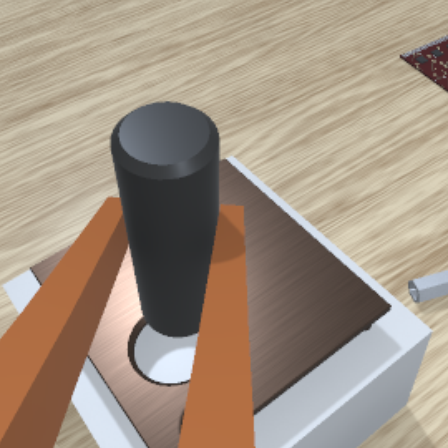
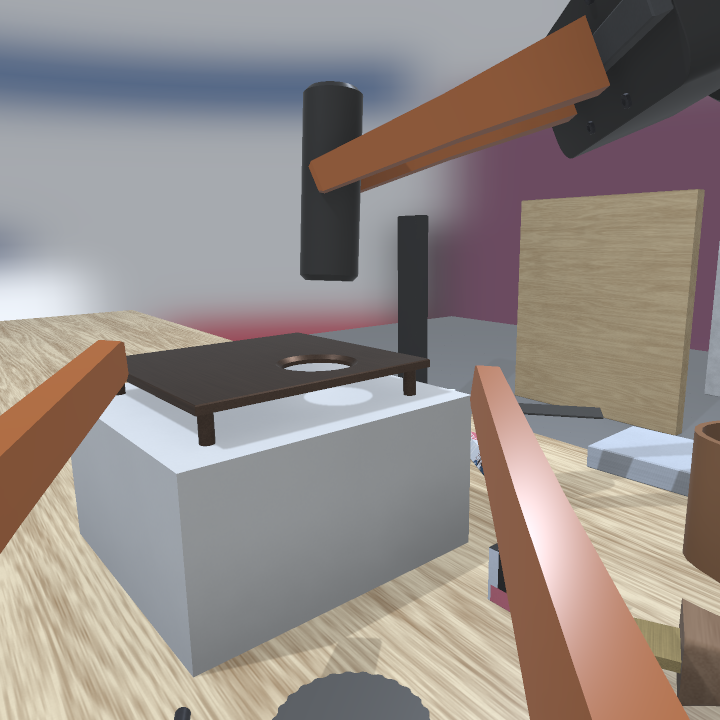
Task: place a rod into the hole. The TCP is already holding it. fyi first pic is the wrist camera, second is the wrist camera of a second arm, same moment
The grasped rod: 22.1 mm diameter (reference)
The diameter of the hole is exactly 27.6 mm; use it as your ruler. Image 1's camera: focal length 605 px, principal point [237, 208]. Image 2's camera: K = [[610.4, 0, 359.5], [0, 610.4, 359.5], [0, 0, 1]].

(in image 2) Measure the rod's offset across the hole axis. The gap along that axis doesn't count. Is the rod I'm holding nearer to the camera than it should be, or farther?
It's farther than it should be.

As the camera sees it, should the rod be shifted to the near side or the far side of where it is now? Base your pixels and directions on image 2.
the near side

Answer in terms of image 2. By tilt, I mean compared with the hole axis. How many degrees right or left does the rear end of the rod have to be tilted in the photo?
3° left.

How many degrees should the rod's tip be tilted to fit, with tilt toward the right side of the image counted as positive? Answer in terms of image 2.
3°

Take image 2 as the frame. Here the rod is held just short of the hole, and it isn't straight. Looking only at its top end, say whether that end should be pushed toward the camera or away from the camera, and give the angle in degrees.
Toward the camera, 5°

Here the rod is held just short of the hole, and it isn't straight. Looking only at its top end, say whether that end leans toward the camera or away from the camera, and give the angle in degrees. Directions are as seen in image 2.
Away from the camera, 5°

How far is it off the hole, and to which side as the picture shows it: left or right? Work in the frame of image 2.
5 mm to the right

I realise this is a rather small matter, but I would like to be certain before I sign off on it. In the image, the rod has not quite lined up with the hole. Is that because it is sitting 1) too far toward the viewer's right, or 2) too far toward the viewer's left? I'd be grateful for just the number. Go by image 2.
1

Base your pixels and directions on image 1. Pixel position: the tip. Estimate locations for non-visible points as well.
[180, 306]

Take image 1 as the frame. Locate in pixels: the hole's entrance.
[173, 342]

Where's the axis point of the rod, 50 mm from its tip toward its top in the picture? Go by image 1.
[170, 194]

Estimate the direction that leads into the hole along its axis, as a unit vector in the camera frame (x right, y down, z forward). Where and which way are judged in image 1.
[0.06, 0.66, 0.75]

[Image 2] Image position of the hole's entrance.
[316, 362]

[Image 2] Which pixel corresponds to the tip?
[328, 280]

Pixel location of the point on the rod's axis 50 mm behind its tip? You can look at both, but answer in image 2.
[332, 144]

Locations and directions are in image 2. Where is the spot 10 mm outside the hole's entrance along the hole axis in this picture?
[316, 336]

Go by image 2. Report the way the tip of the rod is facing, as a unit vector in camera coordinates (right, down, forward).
[-0.03, 0.99, 0.12]

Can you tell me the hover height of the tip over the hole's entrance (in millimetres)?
30 mm

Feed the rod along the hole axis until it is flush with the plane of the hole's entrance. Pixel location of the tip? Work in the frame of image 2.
[331, 358]

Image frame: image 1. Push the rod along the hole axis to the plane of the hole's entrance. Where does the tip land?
[192, 356]

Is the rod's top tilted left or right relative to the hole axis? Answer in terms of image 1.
Right

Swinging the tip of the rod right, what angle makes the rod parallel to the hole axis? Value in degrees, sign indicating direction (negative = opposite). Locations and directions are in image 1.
+4

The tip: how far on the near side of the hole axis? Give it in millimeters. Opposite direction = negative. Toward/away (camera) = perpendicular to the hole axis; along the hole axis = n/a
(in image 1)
+7

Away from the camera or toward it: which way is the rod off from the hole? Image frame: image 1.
toward
